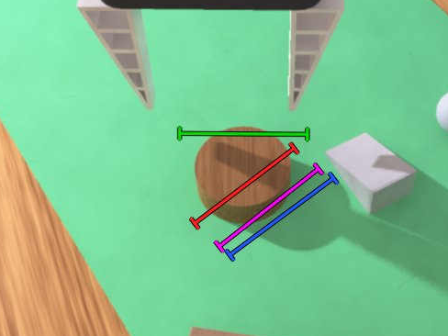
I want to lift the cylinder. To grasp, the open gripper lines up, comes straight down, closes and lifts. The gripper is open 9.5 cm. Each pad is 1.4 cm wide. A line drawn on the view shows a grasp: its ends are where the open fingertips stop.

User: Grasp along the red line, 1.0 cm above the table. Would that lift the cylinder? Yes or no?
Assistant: Yes
